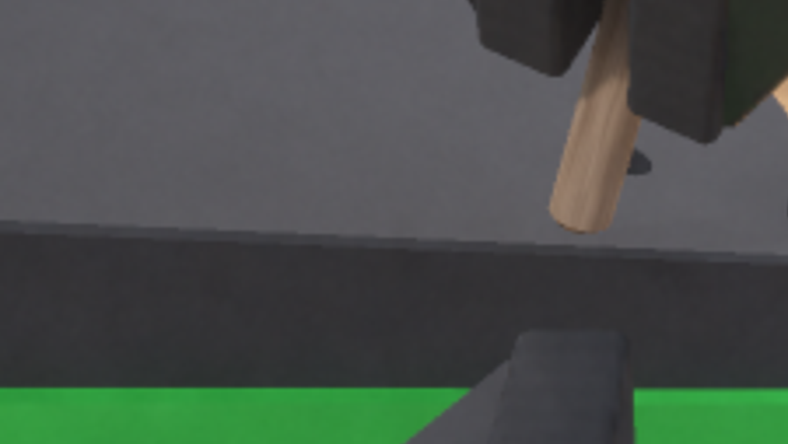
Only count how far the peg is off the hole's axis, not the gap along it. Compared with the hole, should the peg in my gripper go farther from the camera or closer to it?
It should go farther from the camera.
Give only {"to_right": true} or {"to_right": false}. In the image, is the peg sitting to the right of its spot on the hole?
{"to_right": false}
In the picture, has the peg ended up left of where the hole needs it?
Yes
